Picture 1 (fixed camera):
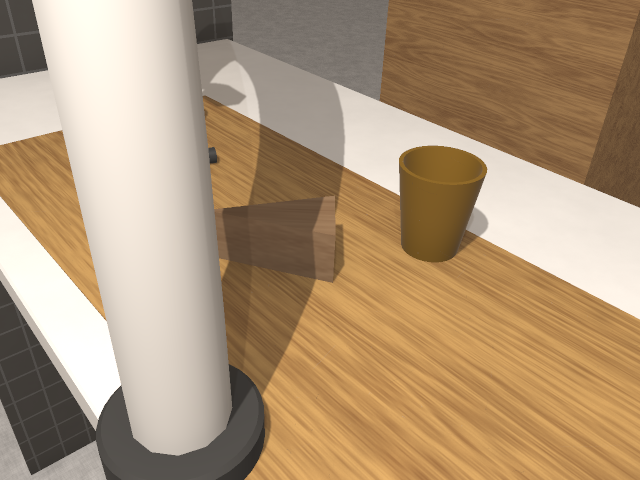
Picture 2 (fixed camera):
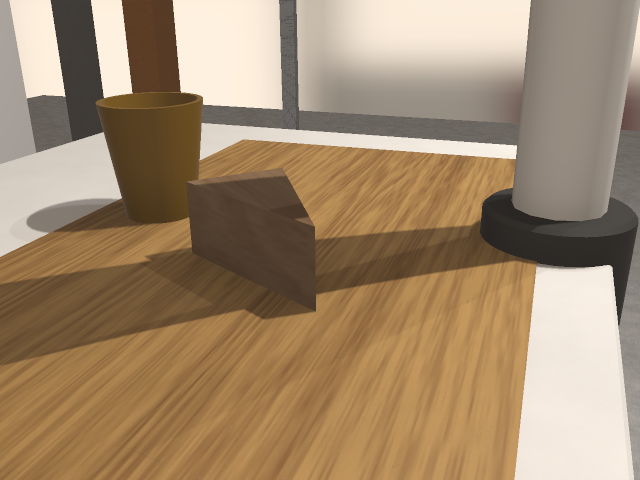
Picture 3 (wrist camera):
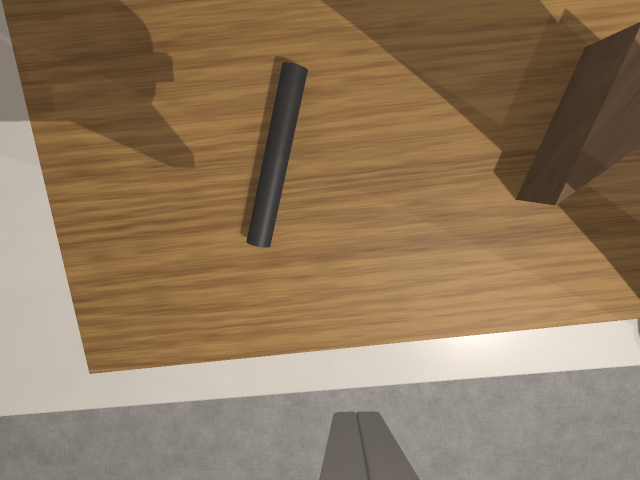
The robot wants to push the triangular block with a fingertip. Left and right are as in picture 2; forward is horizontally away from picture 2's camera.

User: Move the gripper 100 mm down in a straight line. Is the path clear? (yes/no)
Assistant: yes
